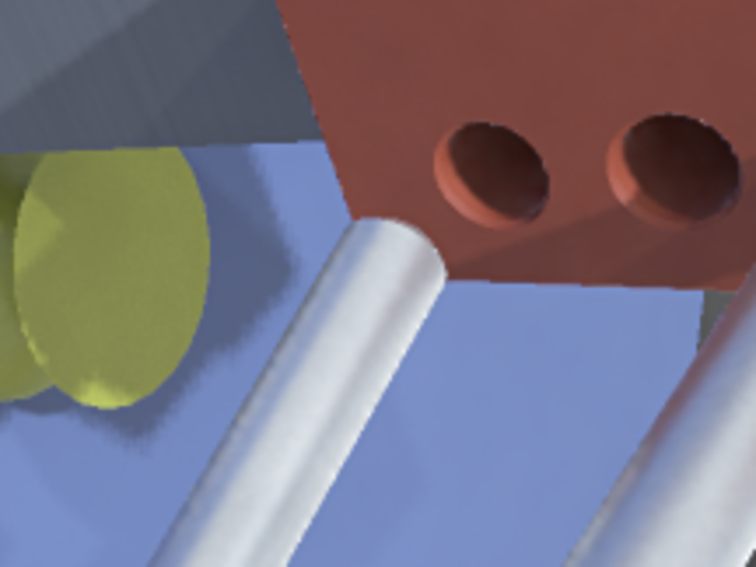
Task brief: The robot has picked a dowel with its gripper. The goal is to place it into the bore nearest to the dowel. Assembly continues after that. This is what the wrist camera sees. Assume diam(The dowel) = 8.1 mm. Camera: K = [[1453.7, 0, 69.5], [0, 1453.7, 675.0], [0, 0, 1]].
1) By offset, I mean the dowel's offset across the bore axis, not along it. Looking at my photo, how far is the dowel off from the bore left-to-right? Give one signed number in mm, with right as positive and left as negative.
-2.1 mm
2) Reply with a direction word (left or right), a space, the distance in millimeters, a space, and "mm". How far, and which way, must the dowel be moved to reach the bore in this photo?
right 2.1 mm
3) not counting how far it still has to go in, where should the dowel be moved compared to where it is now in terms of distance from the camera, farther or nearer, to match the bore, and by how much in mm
farther, 1.8 mm
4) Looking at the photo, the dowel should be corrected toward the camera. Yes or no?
No
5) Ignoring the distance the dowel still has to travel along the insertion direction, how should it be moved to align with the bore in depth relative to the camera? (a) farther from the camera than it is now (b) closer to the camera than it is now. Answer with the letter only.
a
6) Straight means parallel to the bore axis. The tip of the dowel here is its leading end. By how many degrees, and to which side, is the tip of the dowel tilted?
7° to the left
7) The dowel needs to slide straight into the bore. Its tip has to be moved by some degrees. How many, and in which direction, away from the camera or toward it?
8 degrees, away from the camera.
